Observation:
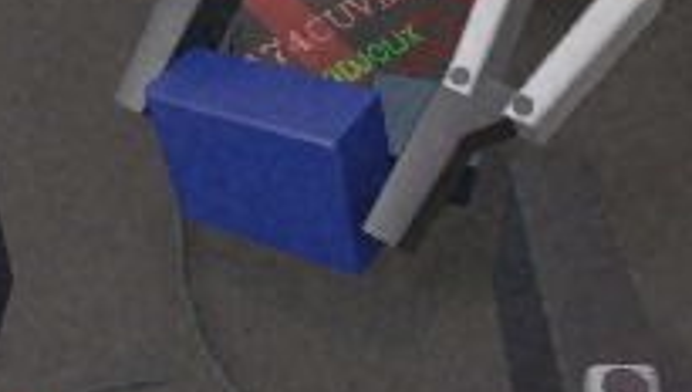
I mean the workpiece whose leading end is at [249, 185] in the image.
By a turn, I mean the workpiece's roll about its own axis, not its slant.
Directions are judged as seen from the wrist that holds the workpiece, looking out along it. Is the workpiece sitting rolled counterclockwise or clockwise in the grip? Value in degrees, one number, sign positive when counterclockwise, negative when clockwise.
-15

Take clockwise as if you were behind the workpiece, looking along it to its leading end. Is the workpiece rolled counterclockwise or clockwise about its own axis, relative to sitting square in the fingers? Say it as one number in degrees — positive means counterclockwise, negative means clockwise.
-15
